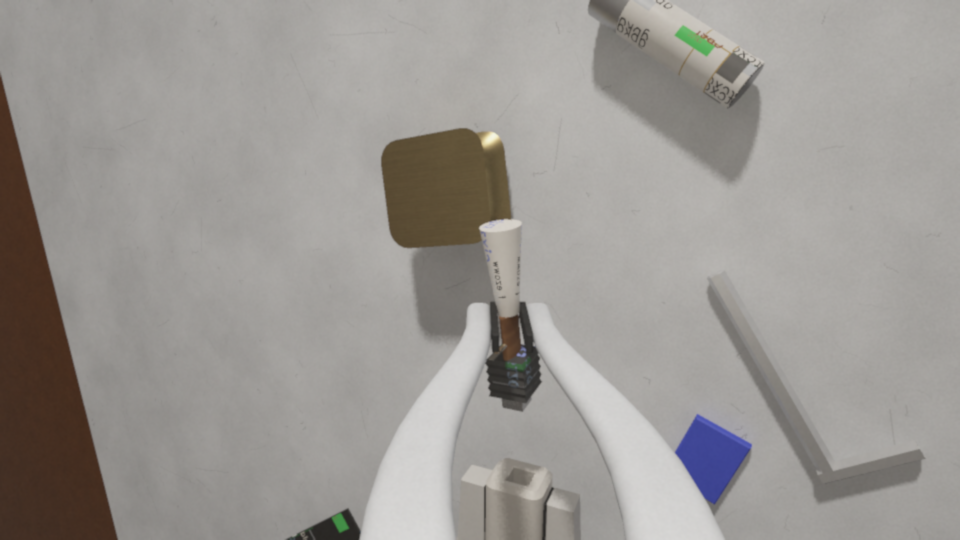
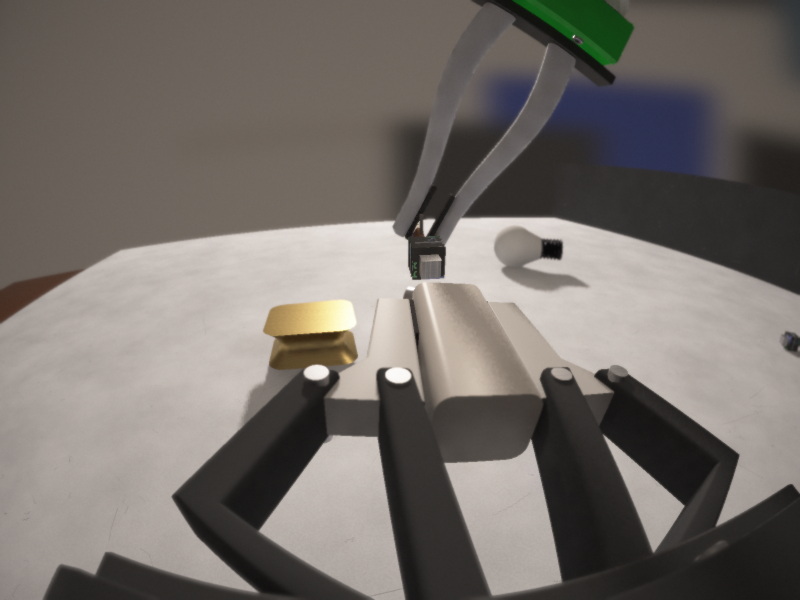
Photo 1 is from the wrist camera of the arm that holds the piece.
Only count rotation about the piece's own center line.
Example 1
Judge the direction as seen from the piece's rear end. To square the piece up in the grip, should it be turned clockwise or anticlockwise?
anticlockwise
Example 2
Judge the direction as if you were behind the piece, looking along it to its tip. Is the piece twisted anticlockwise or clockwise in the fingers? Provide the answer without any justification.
clockwise
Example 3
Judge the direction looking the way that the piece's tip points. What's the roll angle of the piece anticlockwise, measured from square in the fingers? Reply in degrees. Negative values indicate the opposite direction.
-28
